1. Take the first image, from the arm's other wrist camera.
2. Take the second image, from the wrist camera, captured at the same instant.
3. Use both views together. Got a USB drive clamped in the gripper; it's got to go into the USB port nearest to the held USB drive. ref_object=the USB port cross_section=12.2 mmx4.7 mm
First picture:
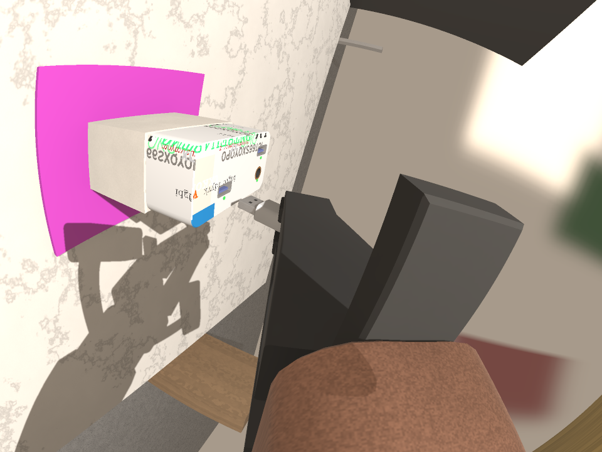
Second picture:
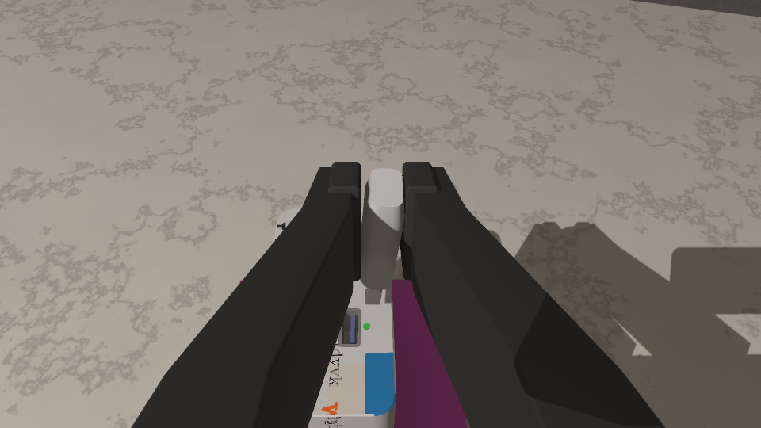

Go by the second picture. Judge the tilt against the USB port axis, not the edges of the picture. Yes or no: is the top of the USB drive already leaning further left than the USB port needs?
no
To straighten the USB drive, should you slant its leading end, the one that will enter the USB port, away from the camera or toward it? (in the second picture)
toward
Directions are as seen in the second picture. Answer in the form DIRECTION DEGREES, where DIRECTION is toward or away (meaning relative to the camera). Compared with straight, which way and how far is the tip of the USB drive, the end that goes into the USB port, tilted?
away 8
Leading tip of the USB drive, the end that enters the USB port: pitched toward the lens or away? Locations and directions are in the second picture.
Away
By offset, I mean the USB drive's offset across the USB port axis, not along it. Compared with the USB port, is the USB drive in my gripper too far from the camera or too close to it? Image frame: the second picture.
It's too far from the camera.
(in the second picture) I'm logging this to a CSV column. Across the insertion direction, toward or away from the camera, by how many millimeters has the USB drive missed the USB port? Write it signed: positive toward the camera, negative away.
-9
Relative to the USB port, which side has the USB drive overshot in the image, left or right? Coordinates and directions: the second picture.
Right
